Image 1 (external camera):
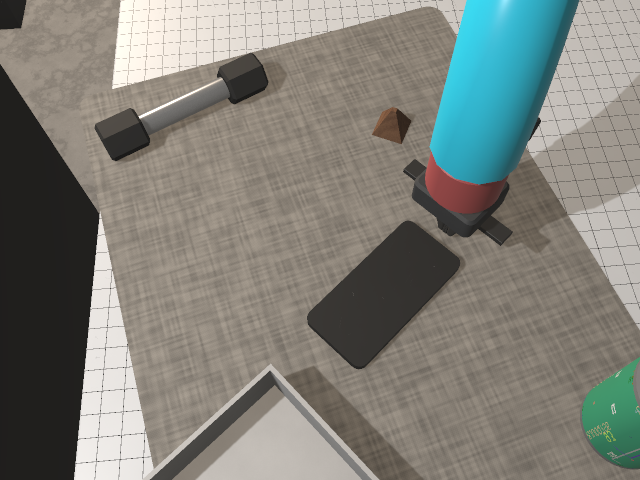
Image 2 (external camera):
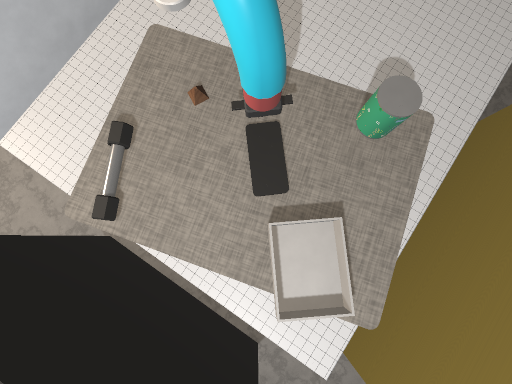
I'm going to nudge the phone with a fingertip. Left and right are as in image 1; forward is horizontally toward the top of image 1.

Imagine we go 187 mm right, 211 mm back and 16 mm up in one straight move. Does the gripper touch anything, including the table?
Yes
